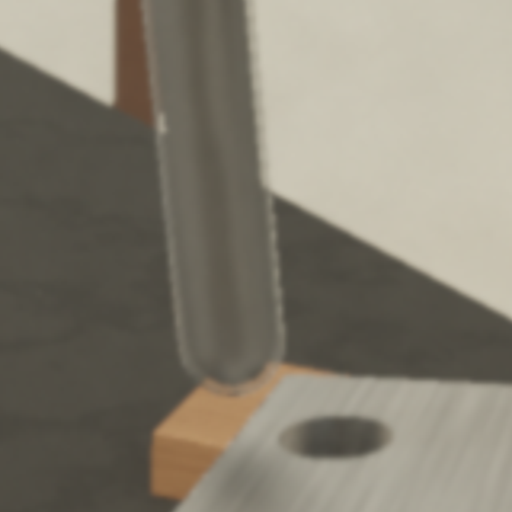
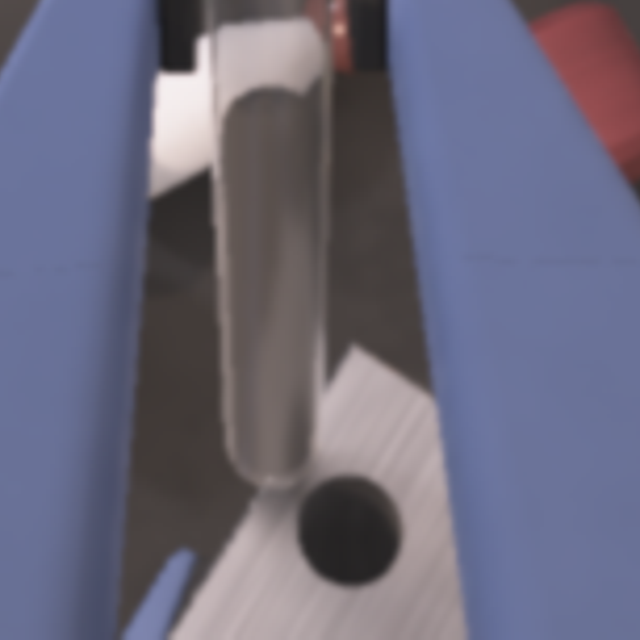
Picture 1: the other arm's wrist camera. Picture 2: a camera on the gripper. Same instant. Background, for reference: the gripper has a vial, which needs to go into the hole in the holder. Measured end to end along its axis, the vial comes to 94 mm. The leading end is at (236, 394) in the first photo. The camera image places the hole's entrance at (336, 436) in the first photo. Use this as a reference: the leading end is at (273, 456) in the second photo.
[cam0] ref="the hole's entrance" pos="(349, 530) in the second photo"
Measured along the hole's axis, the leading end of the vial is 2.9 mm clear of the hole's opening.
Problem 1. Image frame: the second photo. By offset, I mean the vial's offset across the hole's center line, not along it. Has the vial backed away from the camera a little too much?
Yes
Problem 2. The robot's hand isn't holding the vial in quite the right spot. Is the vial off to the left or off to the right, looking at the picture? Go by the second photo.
It's off to the left.
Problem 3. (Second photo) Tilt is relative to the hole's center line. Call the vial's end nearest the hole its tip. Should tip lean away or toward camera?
away
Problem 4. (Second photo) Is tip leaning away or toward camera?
toward
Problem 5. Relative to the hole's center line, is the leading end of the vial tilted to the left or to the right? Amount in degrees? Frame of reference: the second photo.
0.4° left
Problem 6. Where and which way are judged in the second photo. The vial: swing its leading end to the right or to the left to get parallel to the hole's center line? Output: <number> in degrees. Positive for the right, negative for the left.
+0.4
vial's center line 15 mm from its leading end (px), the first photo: (218, 207)
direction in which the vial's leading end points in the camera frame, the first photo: [0.07, 0.96, 0.27]
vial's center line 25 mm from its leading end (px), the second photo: (272, 315)
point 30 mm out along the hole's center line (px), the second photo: (355, 422)
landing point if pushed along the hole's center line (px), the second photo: (274, 466)
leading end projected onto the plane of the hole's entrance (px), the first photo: (238, 427)
